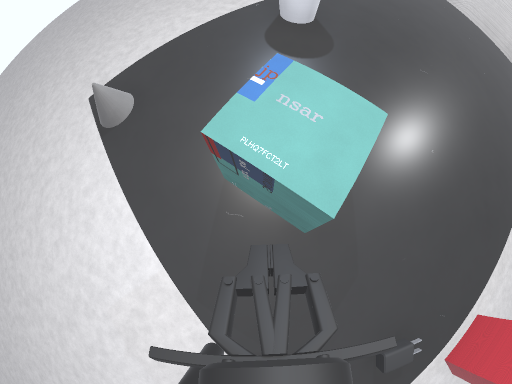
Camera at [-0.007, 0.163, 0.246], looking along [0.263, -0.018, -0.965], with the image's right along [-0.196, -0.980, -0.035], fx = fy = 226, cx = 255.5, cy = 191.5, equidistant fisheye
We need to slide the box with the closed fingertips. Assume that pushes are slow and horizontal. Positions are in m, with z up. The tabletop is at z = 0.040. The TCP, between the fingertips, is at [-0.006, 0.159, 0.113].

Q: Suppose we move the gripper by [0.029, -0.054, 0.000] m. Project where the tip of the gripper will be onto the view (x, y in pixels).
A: [342, 185]

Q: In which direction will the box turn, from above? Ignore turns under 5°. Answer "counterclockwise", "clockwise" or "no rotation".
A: counterclockwise

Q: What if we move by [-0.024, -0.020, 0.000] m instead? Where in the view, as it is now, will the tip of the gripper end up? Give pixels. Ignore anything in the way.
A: [311, 280]

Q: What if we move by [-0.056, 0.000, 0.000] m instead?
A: [287, 337]

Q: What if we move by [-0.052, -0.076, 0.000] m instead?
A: [397, 295]

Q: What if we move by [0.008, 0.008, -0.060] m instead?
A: [257, 242]

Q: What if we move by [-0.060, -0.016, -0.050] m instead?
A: [301, 315]

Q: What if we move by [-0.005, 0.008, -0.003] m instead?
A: [257, 259]

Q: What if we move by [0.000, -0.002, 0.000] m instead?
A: [272, 248]

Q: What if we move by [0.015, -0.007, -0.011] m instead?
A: [274, 224]
